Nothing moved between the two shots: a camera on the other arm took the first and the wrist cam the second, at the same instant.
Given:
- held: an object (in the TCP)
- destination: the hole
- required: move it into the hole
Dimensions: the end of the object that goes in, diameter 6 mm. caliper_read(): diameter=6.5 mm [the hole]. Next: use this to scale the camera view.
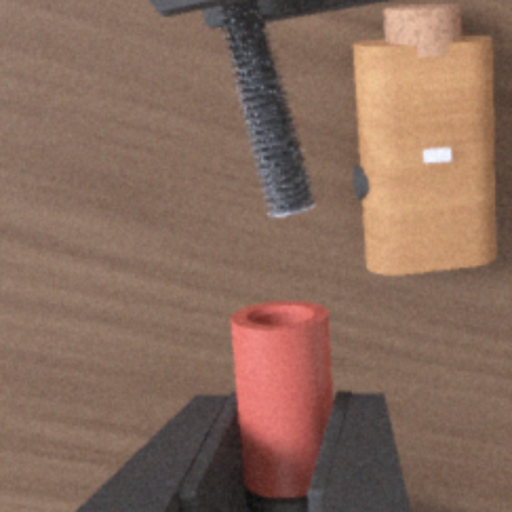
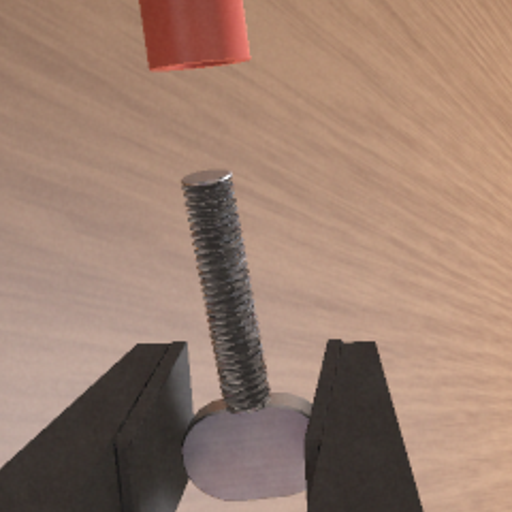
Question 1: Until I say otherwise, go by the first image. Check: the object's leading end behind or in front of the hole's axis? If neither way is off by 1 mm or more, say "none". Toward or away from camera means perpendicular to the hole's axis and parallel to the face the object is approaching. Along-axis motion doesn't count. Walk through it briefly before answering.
The first image: tip at [293, 210], hole at [280, 314]
The second image: tip at [205, 175], hole at [200, 65]
Let g be the gap along the axis, d the offset away from the first image's camera, and s the offset to the right in the first image
s ≈ 2.3 mm
In the first image it looks 12.0 mm out along the axis: 0.95 g + 0.3 d = 12.0
In the second image it looks -1.1 mm across the axis (right is positive): -0.93 d - 0.38 s = -1.1
Solving: g = 12.6 mm, d = 0.2 mm
=> none
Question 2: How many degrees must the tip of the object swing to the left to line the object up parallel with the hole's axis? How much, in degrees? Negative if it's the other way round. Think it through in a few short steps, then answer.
Tip at [293, 210]
20 mm back along its center line: [247, 38]
If it were straight, that would be at [282, 34]
The difference has a component of 34.3 px to the left
At about 9.15 px/mm, that's 34.3 / 9.15 = 3.7 mm
Its tail end leans asin(3.7 / 20) = 11° that way, so its tip points to the right
=> 11
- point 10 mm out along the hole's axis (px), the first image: [274, 233]
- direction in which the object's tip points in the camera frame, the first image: [0.20, 0.94, 0.29]
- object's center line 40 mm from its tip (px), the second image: [263, 484]
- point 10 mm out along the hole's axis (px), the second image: [212, 152]
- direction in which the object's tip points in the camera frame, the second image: [-0.12, -0.94, -0.31]
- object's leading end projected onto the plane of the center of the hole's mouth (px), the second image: [189, 64]
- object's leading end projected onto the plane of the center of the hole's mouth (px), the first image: [299, 312]
